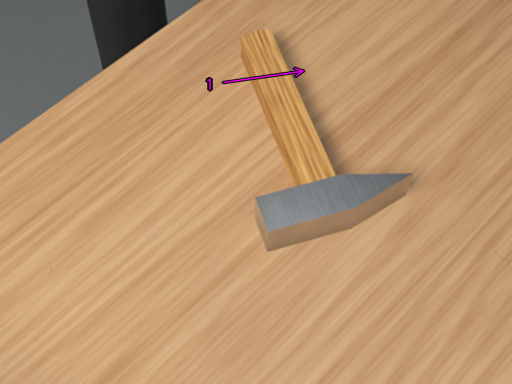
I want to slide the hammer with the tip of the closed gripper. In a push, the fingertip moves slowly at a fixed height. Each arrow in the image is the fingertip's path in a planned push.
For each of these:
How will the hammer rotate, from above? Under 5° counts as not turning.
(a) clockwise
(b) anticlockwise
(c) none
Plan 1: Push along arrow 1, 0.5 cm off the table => a
